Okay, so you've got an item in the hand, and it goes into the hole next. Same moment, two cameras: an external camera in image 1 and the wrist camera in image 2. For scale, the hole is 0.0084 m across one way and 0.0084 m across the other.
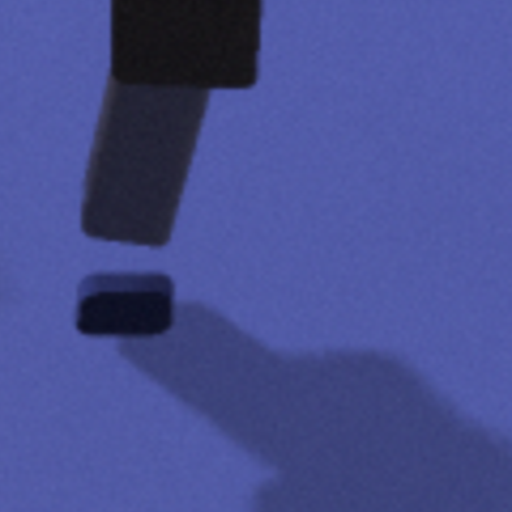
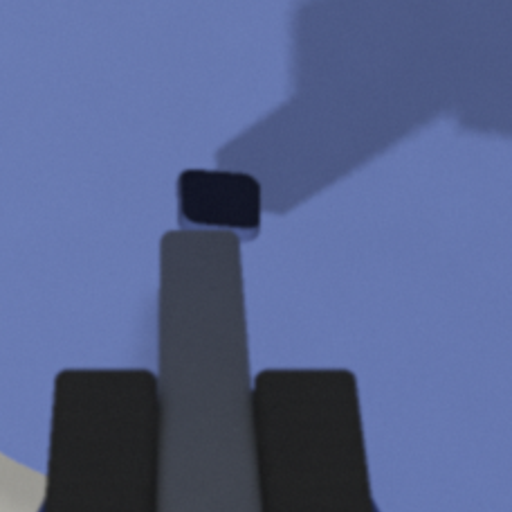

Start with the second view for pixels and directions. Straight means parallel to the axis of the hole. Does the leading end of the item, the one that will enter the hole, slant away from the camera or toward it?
away
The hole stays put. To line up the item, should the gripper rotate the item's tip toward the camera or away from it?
Rotate the tip 15° toward the camera.
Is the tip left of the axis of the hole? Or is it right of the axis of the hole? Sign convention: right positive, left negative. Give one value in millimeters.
-0.2
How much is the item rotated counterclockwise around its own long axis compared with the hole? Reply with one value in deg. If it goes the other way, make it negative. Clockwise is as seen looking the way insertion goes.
0
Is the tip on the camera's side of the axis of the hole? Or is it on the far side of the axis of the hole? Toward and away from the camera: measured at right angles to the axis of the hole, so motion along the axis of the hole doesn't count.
Camera's side
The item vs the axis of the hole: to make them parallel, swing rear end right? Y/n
No
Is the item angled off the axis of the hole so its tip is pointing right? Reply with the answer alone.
No
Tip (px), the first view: (127, 208)
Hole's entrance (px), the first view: (124, 303)
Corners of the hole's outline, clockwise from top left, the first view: (78, 273), (174, 272), (172, 335), (73, 336)
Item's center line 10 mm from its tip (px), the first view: (147, 130)
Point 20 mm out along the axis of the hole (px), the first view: (112, 118)
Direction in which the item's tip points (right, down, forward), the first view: [-0.23, 0.59, 0.77]
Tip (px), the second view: (199, 266)
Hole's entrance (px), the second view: (218, 206)
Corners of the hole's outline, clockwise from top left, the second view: (176, 166), (261, 174), (259, 244), (177, 236)
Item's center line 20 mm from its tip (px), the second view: (203, 371)
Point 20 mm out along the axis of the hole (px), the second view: (181, 336)
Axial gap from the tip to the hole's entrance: 10.6 mm
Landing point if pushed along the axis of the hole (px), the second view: (218, 200)
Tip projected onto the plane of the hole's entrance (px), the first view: (133, 303)
